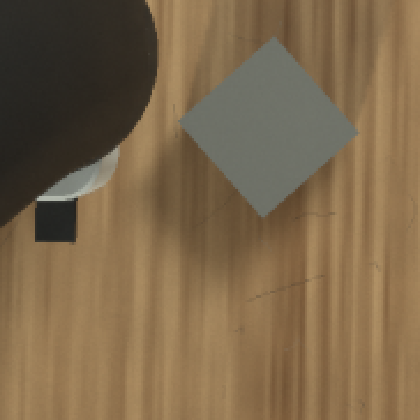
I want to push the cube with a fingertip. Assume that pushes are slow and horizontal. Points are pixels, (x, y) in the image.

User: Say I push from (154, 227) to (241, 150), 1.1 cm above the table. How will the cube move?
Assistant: It slides along with almost no turn.
